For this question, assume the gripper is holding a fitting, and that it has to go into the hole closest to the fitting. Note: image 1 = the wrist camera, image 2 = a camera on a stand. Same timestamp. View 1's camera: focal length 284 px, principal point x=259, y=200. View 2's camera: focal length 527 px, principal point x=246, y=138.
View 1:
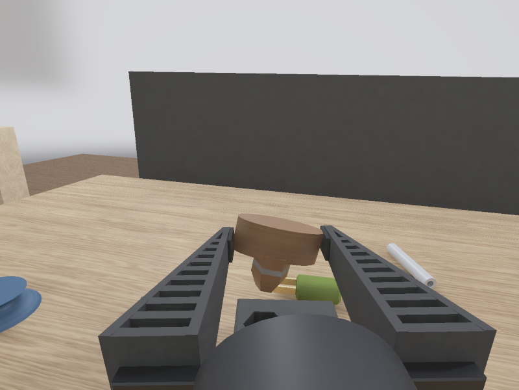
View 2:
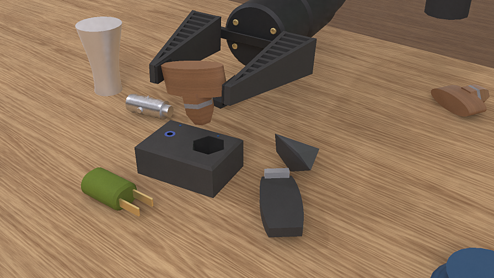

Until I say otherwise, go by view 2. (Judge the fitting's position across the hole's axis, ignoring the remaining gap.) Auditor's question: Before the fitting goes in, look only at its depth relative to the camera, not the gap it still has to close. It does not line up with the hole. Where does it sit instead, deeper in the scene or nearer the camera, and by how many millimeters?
Nearer the camera, 5.4 mm
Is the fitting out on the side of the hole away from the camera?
No
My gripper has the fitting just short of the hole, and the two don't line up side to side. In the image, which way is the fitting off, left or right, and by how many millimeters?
Left, 3.3 mm
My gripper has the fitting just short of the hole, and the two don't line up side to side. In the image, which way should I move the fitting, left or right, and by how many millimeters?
Right, 3.3 mm
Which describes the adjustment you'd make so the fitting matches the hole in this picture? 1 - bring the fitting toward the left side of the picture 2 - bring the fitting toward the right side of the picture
2
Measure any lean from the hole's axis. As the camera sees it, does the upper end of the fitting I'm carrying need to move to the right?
Yes
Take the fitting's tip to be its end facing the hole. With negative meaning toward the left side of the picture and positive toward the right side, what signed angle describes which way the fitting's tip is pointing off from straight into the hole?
+8°
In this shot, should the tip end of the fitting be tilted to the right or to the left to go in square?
It should be tilted to the left.
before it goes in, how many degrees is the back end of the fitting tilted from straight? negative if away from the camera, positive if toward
-6°
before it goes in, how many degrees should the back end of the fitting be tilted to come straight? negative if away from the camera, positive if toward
+6°
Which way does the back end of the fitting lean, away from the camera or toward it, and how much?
Away from the camera, 6 degrees.
